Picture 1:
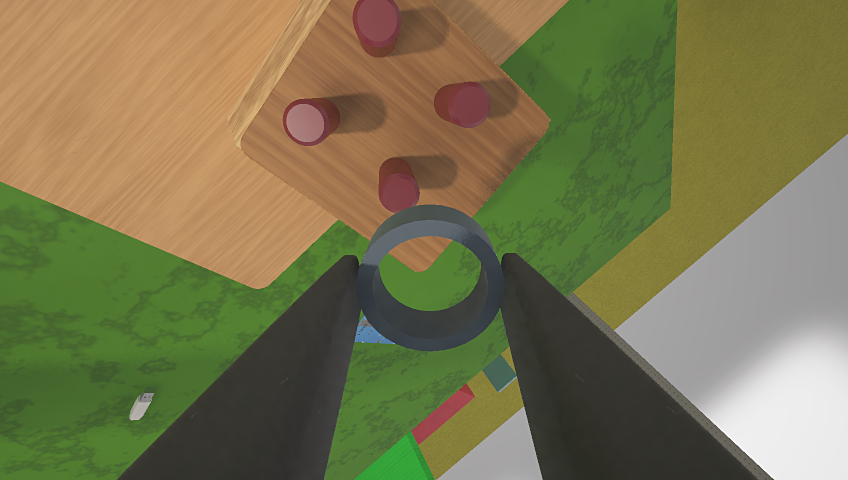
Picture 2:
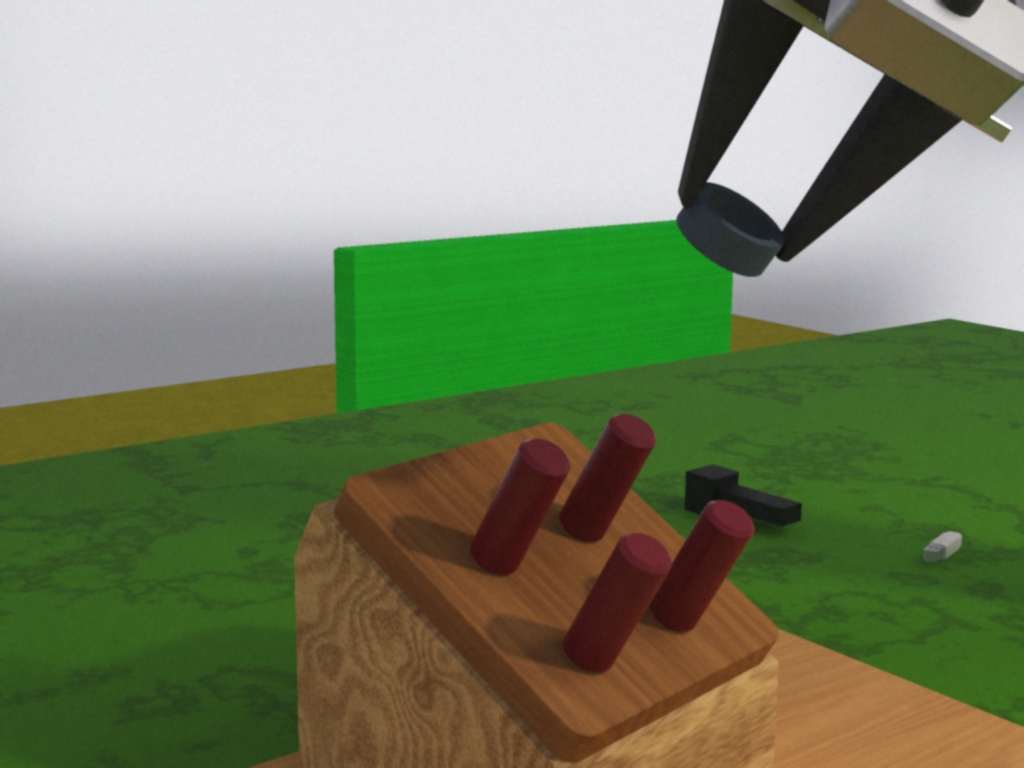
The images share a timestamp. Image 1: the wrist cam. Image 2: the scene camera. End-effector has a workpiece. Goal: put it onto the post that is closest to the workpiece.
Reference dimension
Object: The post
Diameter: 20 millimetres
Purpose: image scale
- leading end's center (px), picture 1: (430, 267)
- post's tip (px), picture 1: (399, 194)
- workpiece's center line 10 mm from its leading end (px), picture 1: (430, 283)
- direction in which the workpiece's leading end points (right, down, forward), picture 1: [0.00, -0.37, 0.93]
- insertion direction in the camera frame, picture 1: [-0.12, -0.37, 0.92]
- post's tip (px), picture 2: (634, 427)
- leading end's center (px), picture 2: (719, 244)
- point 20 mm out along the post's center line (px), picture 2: (657, 386)
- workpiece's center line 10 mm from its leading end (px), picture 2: (735, 222)
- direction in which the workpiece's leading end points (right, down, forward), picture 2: [-0.48, 0.73, 0.49]
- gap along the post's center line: 82 mm
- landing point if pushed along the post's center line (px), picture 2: (623, 422)
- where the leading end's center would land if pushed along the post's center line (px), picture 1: (409, 194)

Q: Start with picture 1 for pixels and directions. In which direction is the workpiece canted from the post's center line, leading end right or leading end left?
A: right

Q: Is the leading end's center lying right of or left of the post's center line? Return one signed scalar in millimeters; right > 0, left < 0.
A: +5

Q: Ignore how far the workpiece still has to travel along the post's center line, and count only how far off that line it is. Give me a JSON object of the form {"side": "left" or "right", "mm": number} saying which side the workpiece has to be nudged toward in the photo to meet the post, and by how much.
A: {"side": "left", "mm": 5}

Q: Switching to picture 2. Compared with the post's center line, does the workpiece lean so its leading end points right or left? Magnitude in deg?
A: left, 7°

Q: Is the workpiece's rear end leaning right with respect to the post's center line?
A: yes
